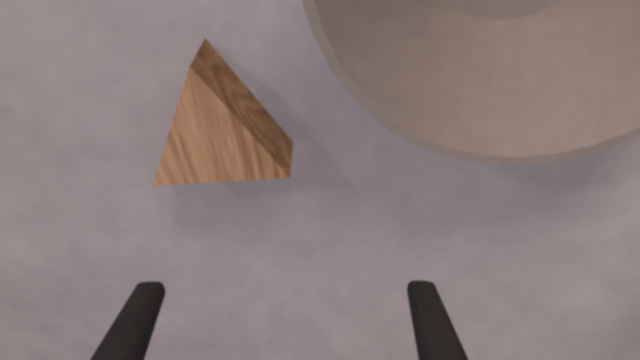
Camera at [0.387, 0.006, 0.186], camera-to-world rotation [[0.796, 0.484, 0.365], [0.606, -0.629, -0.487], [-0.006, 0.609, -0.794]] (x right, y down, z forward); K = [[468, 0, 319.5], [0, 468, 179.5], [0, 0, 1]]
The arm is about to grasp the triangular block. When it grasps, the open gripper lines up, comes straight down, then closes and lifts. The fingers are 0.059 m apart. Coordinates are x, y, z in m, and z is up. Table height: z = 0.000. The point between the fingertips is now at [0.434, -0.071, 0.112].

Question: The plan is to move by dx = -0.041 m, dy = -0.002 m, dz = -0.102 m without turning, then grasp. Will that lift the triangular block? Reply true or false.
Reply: false
